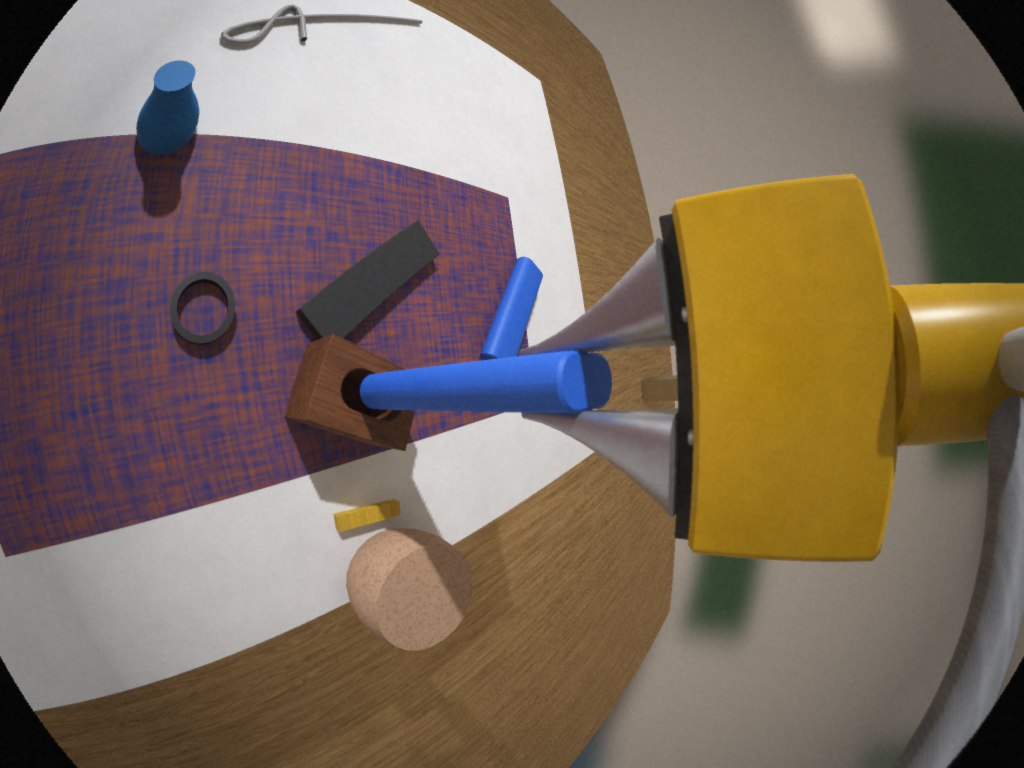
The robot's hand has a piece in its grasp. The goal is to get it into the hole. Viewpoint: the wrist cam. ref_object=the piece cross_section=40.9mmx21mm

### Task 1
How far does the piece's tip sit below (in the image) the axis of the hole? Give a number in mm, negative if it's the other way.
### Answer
-2.7

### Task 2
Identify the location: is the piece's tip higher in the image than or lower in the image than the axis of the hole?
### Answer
Higher

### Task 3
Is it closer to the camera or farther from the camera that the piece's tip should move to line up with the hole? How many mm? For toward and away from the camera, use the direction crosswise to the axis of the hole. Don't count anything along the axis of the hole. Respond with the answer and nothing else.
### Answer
Closer, 6.8 mm

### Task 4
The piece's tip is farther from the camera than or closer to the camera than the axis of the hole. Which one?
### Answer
Farther

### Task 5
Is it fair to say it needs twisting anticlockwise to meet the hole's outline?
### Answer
No

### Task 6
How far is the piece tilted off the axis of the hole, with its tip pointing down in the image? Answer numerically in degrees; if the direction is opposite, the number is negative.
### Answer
0

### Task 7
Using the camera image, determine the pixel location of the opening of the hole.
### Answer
(373, 395)

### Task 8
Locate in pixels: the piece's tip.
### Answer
(388, 390)

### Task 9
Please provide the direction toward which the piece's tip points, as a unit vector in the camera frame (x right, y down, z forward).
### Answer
[-0.77, 0.04, 0.64]

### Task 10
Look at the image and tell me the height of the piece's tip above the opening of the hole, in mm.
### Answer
6.7 mm

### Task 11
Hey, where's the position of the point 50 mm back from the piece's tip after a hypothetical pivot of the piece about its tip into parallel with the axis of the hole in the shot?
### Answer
(438, 388)

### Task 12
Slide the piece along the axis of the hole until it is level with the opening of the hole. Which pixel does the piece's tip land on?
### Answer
(383, 391)
